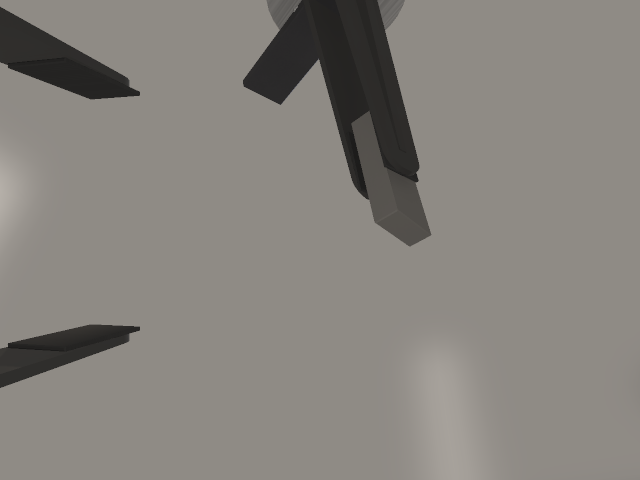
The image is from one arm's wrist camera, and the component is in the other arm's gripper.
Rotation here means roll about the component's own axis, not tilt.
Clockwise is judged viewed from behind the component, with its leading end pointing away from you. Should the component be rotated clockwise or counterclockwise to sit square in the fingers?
clockwise

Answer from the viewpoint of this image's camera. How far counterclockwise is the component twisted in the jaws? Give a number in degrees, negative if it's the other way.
-13

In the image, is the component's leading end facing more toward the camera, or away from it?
toward
